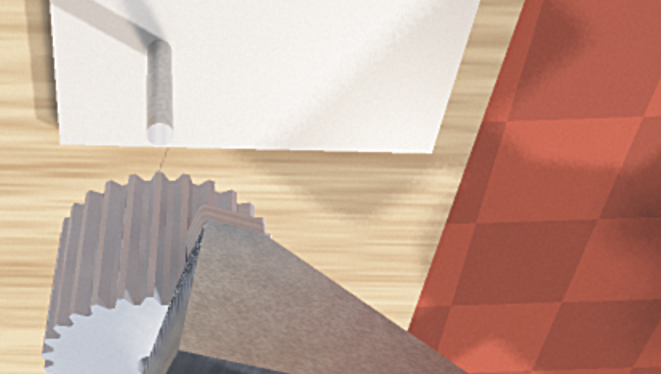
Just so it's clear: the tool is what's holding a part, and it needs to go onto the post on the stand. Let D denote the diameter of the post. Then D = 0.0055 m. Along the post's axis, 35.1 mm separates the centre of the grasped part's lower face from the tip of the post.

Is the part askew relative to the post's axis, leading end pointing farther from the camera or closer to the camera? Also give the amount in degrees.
6.5 degrees closer
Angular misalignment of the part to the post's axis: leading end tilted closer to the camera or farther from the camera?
closer
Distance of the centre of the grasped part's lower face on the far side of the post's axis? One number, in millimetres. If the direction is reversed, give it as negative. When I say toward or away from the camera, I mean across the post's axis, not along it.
-2.7
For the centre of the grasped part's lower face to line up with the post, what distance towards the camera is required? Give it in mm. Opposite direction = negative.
-2.7
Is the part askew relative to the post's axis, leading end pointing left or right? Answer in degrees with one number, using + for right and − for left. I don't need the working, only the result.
3.2
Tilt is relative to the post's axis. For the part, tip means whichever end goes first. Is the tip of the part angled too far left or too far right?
Too far right
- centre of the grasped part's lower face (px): (165, 247)
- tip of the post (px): (160, 134)
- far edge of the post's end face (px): (160, 146)
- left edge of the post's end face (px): (146, 134)
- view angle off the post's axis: 36.2 degrees
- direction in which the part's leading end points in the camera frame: [0.04, -0.82, 0.58]
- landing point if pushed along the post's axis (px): (164, 123)
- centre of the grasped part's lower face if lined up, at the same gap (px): (160, 259)
